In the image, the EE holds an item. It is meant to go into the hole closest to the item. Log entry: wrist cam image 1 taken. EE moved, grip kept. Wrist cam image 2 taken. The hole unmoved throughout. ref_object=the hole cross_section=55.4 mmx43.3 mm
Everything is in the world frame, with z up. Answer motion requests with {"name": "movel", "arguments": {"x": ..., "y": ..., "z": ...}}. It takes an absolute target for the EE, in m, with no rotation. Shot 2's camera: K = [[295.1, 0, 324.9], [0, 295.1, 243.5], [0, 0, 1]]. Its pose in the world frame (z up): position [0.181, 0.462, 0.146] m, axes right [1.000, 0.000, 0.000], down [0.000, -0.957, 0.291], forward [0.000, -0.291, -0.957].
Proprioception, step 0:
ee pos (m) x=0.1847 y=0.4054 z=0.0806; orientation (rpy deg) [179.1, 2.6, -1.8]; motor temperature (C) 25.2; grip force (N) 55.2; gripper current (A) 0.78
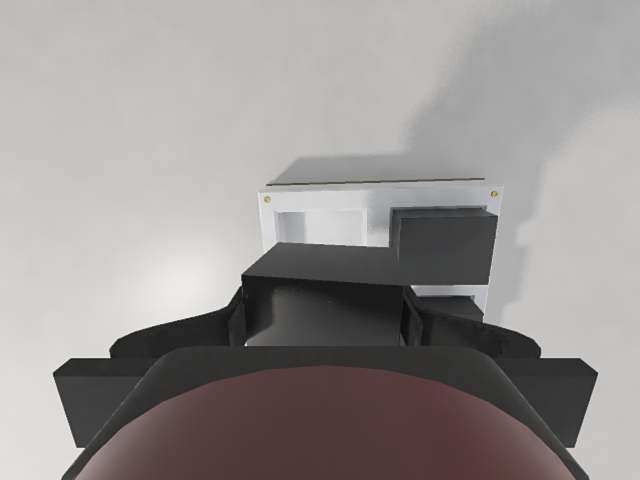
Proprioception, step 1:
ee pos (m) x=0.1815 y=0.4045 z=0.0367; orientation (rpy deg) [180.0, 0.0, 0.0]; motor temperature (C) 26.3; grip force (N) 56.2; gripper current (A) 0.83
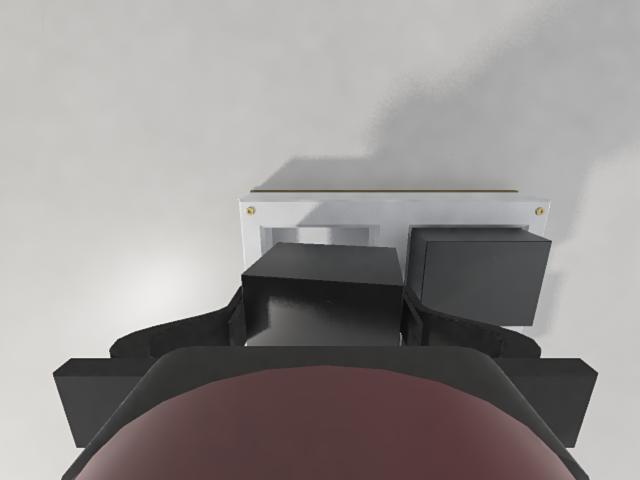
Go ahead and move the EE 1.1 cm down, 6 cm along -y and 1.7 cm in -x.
{"name": "movel", "arguments": {"x": 0.1645, "y": 0.3445, "z": 0.0257}}
